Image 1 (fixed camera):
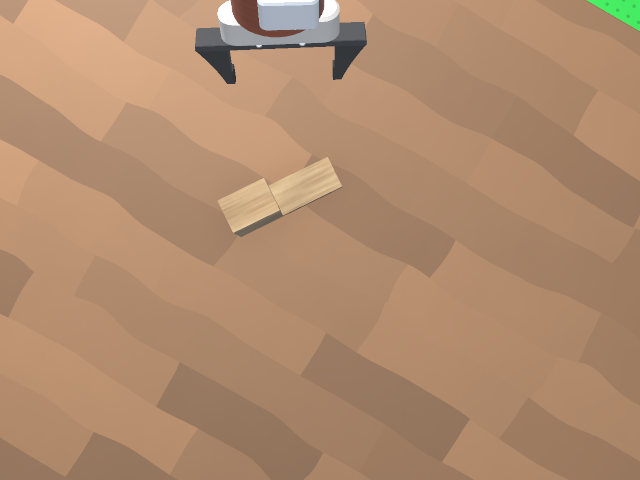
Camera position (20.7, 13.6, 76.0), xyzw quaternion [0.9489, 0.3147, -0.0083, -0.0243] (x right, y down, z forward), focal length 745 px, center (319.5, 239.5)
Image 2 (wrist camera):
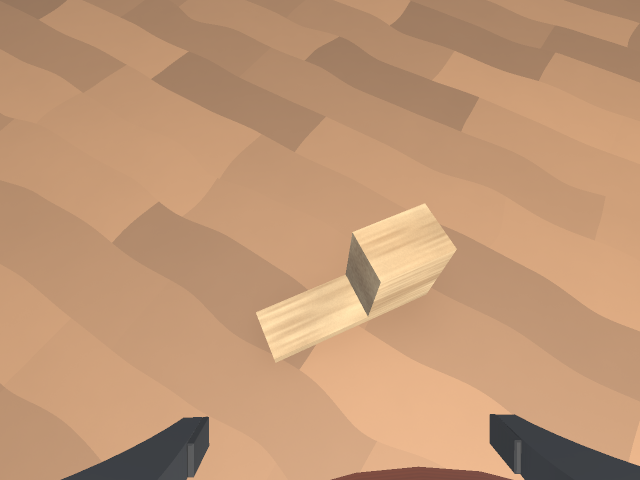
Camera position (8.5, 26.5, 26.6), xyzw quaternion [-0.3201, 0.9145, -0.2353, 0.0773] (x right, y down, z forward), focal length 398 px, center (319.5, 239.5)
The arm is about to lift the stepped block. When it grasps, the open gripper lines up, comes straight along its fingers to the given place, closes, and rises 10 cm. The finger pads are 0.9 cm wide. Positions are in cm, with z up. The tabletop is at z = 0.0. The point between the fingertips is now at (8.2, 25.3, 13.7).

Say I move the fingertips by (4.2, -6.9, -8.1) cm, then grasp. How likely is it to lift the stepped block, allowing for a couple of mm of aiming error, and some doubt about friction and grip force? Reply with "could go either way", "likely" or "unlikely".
unlikely

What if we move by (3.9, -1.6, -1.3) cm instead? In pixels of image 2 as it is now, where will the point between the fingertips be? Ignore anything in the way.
(285, 320)

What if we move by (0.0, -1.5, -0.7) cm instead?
(376, 390)

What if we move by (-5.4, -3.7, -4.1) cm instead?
(514, 449)

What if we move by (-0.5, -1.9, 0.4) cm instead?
(403, 386)
